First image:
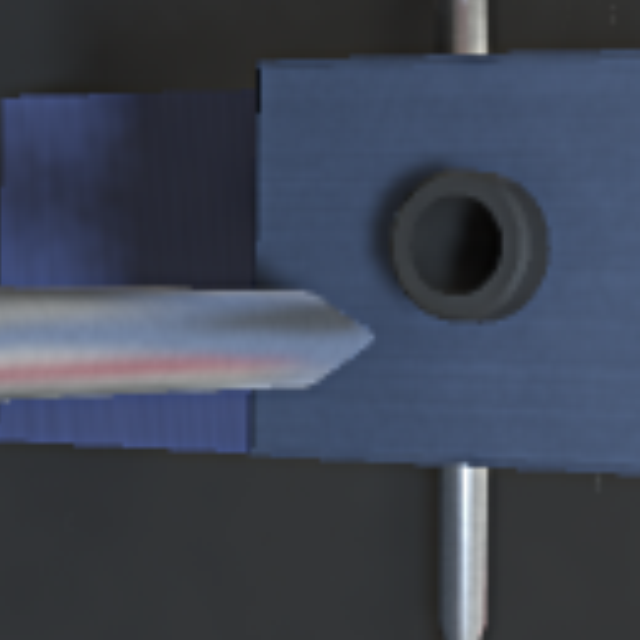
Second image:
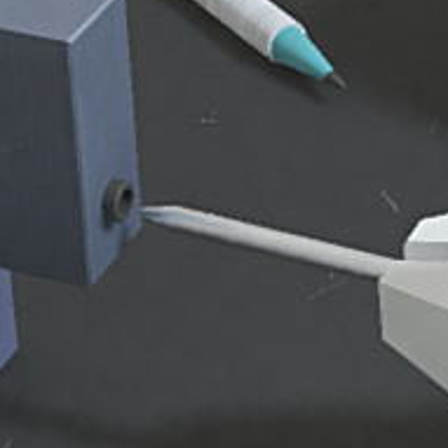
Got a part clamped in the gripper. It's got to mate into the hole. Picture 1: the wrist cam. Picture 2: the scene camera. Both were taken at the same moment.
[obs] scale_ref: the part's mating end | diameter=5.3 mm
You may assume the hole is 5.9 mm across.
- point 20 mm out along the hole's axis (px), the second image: (211,220)
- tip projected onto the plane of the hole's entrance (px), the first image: (368,337)
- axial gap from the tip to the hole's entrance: 0 mm
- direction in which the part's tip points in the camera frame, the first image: [0.57, -0.02, 0.82]
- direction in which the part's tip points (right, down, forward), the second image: [-0.94, -0.19, 0.29]
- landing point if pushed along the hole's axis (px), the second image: (139,209)
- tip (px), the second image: (139,210)
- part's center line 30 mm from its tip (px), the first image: (68,342)
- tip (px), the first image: (367,337)
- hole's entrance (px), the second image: (125,202)
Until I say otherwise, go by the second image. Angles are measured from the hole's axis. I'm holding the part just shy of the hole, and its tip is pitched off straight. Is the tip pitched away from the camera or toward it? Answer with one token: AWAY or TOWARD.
TOWARD
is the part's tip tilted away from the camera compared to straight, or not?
no
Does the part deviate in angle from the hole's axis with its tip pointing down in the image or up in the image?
up
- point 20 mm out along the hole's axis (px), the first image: (293,230)
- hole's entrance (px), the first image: (455,245)
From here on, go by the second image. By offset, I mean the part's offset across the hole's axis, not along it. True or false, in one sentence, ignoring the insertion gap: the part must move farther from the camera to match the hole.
False, it must not move farther from the camera.
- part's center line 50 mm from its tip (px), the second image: (356,263)
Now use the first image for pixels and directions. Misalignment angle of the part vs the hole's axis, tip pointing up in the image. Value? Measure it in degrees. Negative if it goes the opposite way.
1
